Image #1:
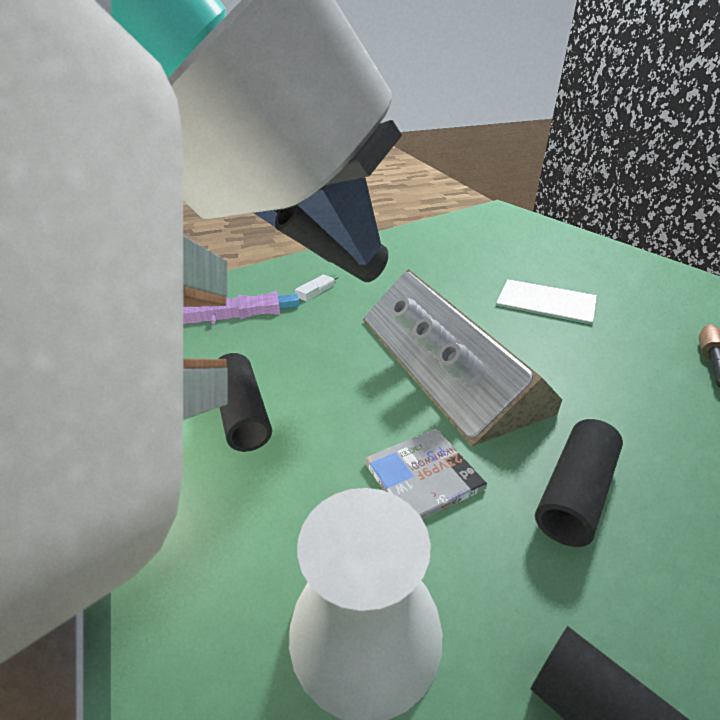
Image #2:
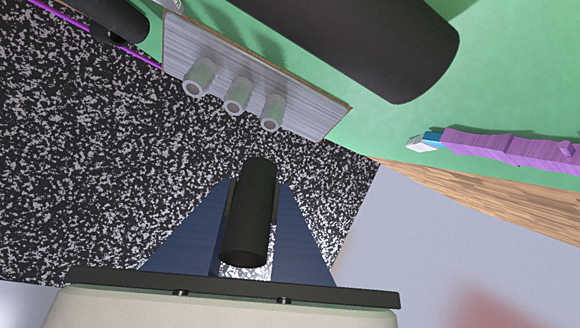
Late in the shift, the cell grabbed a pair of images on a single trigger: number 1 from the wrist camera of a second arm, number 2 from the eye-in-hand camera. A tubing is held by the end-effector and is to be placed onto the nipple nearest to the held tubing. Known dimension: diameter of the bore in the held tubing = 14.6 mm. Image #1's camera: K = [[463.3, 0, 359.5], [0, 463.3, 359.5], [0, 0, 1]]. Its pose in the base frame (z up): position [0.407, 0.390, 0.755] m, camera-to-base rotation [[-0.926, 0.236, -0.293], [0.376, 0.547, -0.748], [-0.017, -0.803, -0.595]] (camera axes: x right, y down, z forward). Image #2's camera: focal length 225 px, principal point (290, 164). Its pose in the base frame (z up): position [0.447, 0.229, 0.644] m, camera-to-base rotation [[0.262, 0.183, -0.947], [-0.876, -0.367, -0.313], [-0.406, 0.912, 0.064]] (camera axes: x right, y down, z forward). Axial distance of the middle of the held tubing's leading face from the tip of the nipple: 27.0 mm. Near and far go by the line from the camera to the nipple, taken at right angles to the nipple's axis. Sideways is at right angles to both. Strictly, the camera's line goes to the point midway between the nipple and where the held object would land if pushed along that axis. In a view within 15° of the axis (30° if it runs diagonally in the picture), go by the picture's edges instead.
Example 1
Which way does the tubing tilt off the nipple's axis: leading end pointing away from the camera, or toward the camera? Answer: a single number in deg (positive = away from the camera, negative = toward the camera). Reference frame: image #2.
8

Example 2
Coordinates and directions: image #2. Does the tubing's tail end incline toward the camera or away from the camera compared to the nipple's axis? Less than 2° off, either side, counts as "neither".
Toward

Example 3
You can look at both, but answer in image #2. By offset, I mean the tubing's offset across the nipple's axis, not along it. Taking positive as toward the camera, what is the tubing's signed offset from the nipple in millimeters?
-7 mm

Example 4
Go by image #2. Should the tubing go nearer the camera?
Yes

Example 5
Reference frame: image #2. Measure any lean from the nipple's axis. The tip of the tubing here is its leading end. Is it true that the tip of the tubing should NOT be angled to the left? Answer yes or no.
yes

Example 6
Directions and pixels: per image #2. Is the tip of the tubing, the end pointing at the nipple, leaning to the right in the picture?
No
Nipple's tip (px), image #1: (399, 306)
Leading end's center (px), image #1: (374, 264)
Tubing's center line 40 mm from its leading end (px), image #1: (306, 220)
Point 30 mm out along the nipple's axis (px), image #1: (363, 274)
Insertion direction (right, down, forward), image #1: [0.63, 0.42, 0.65]
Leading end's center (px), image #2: (259, 168)
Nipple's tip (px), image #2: (269, 125)
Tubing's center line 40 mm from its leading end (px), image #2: (246, 237)
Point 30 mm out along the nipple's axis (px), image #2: (258, 165)
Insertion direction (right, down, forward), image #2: [0.14, -0.79, 0.59]
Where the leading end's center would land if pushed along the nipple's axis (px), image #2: (269, 133)
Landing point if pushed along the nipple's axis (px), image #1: (406, 293)
